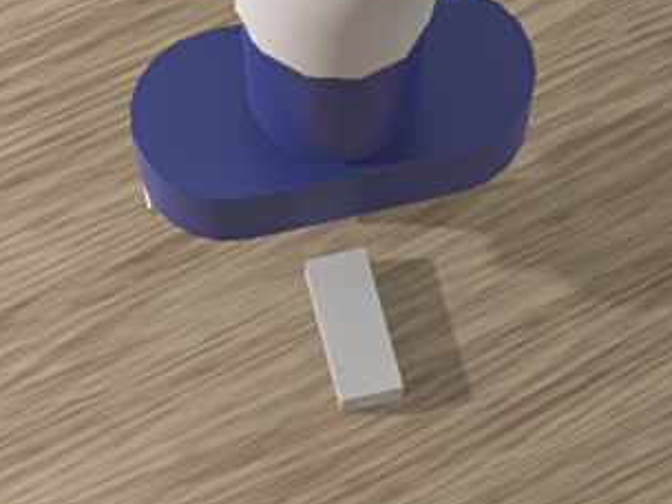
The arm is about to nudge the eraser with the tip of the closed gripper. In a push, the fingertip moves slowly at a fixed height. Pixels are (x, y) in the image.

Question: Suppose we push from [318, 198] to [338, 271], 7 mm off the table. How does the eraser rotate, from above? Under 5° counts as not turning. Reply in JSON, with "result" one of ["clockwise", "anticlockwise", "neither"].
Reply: {"result": "neither"}
